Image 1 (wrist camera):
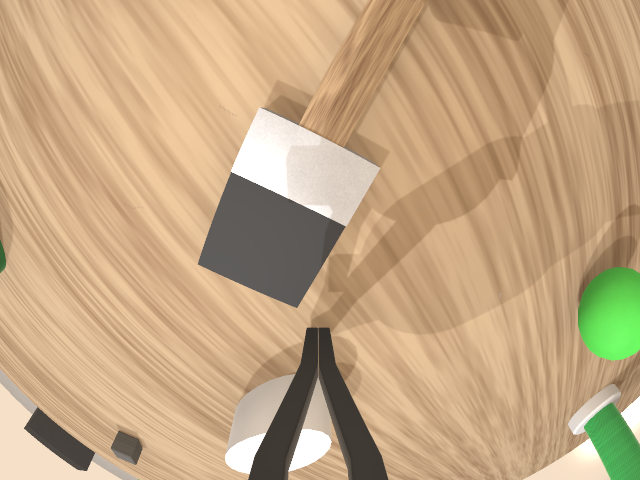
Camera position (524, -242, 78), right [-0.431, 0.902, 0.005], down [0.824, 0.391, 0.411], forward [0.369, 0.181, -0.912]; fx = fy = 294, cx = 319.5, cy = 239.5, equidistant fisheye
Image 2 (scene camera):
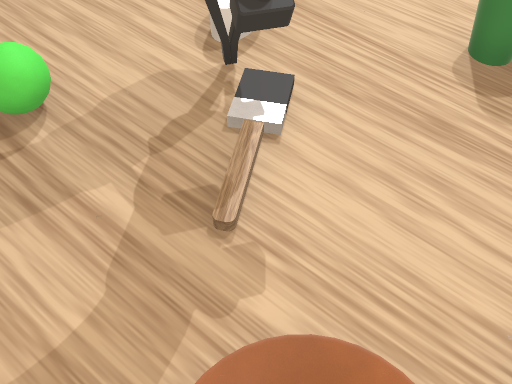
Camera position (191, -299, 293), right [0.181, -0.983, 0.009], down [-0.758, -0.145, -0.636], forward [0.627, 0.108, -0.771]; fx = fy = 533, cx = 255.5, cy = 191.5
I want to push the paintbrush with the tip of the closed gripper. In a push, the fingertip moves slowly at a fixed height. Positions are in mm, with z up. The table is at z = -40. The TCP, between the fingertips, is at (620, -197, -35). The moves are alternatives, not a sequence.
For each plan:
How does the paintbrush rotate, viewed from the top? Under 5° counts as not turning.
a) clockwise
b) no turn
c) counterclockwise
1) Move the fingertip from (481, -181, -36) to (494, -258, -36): c
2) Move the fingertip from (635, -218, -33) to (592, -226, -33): b
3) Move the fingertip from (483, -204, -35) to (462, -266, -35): c
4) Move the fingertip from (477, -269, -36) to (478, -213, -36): a
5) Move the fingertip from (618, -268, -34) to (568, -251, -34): b
